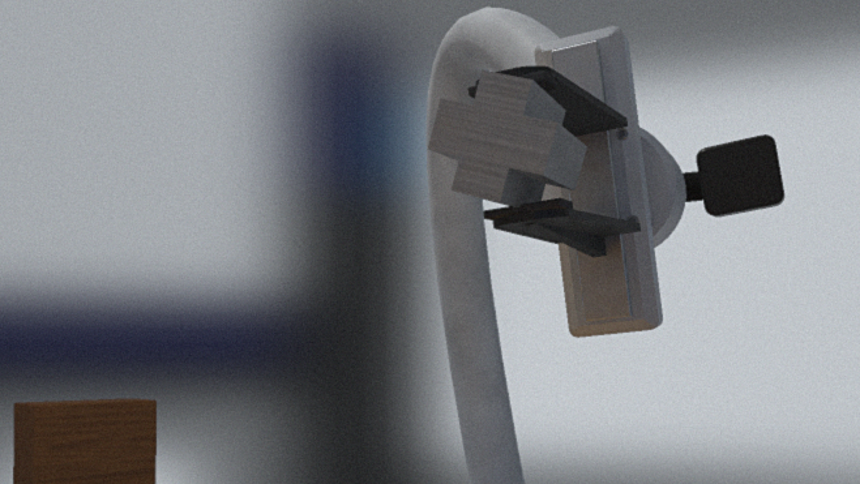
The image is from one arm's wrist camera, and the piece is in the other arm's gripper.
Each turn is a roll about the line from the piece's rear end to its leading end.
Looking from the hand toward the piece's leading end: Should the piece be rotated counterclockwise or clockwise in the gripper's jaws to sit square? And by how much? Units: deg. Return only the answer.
clockwise, 23 degrees
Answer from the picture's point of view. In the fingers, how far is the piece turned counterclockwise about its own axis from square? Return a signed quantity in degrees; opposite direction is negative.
-23
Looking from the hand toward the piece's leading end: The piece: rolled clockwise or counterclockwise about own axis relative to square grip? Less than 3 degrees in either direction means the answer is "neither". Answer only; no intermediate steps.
counterclockwise
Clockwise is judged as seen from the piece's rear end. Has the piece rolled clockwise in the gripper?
no
